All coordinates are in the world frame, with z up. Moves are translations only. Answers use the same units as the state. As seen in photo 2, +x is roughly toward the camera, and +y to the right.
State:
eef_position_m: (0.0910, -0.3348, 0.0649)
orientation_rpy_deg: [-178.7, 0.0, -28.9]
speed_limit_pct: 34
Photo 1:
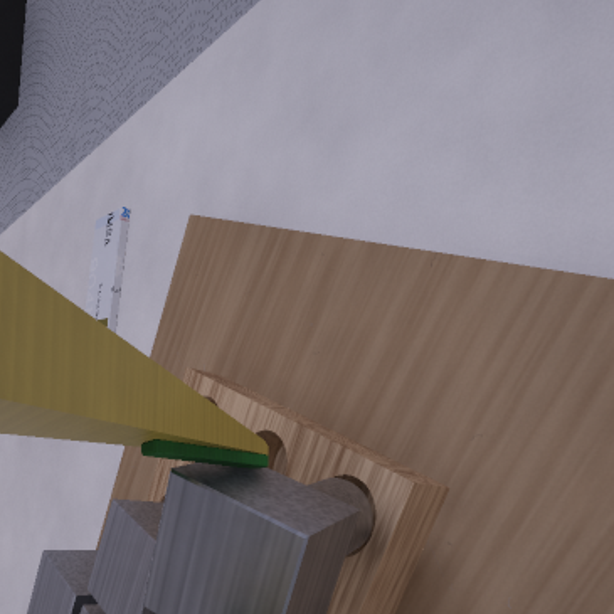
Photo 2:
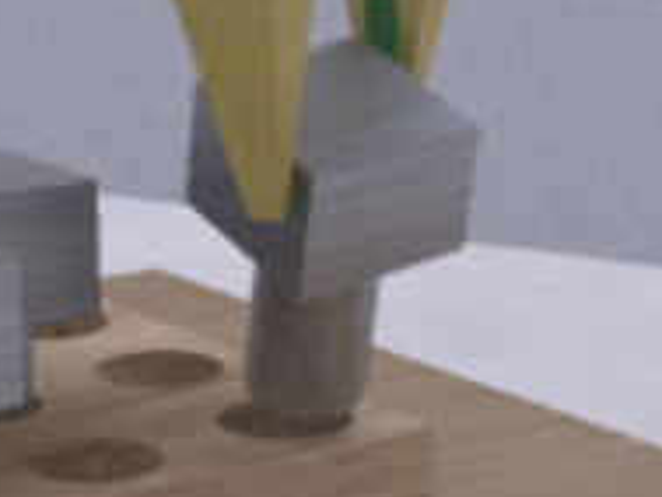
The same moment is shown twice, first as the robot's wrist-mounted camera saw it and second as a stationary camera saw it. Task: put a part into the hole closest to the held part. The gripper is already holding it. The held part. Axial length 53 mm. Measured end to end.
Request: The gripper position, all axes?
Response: (0.0910, -0.3348, 0.0649)
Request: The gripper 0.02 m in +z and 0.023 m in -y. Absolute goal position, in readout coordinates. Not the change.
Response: (0.0910, -0.3578, 0.0849)
